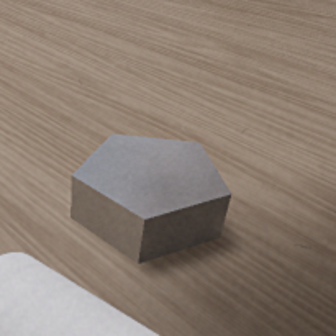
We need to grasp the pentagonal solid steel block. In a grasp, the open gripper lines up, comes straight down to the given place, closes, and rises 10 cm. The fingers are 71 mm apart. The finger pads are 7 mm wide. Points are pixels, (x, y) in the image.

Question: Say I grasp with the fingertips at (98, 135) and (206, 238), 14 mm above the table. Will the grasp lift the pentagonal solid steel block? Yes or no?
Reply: Yes
